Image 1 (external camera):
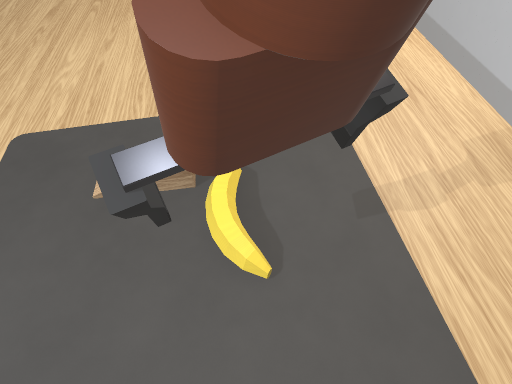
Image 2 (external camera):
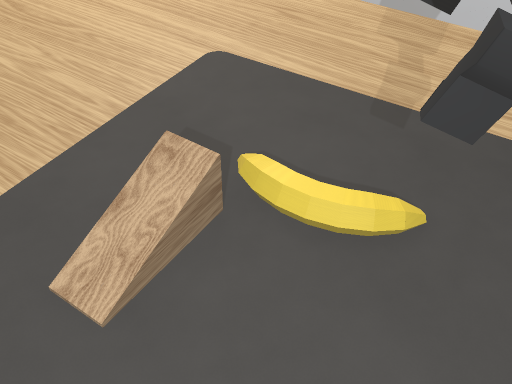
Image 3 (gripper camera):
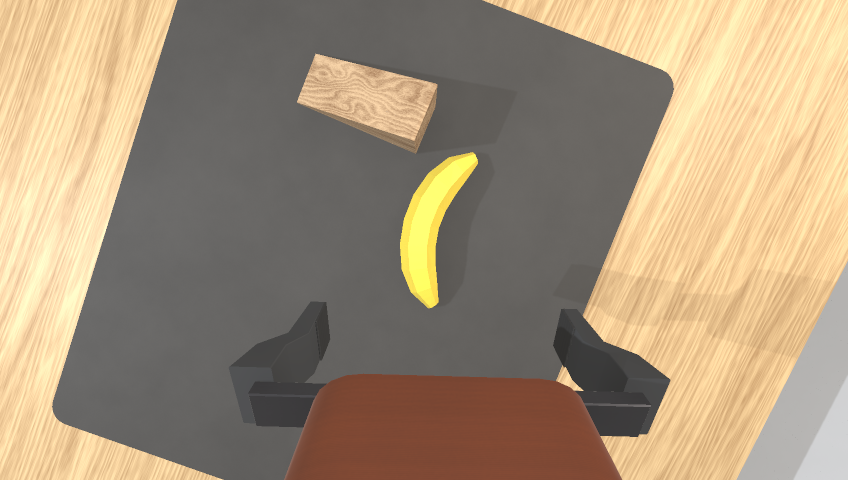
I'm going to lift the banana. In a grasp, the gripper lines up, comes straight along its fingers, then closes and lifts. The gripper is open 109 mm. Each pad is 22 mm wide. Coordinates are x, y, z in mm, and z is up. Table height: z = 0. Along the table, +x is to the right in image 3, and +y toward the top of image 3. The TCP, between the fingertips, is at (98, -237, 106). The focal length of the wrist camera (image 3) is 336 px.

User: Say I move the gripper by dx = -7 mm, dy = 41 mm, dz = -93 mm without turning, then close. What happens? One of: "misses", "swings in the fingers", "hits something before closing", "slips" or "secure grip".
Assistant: secure grip
